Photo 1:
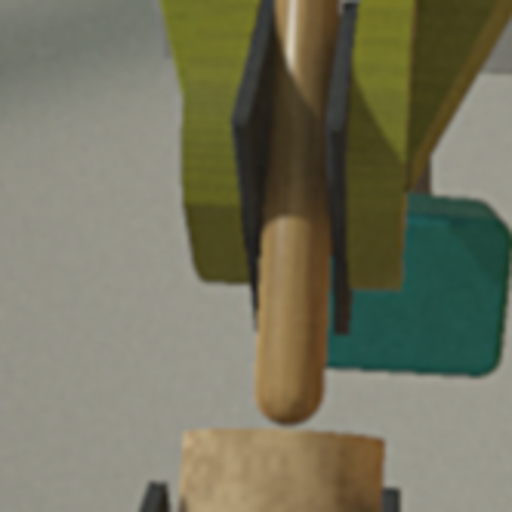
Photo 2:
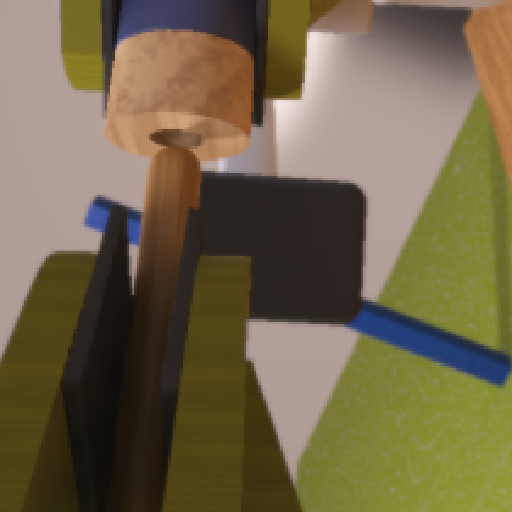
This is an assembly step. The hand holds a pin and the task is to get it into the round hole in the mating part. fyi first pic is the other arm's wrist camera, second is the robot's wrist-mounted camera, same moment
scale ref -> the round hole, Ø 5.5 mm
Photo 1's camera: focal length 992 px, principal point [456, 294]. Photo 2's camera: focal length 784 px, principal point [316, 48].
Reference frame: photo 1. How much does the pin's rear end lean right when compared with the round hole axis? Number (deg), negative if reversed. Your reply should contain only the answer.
-1
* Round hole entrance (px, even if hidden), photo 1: [286, 437]
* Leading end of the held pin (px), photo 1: [287, 425]
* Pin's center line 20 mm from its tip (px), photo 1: [301, 156]
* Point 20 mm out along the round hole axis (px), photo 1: [302, 166]
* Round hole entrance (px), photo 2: [177, 139]
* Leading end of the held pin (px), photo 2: [177, 147]
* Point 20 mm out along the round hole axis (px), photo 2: [155, 361]
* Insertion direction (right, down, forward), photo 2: [0.01, -0.89, 0.45]
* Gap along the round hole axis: 0.8 mm
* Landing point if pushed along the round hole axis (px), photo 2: [178, 139]
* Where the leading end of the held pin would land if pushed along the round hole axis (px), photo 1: [287, 437]
